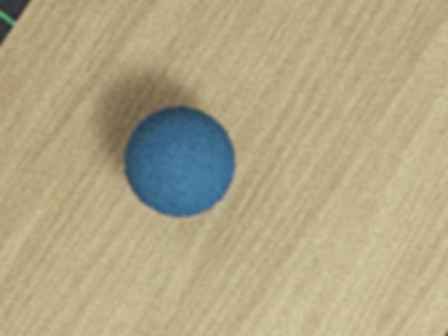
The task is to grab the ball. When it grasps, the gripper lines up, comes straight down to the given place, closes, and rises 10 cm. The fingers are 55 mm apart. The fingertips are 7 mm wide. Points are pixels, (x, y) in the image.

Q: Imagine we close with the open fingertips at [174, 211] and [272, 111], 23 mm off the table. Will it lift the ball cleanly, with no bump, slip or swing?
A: No
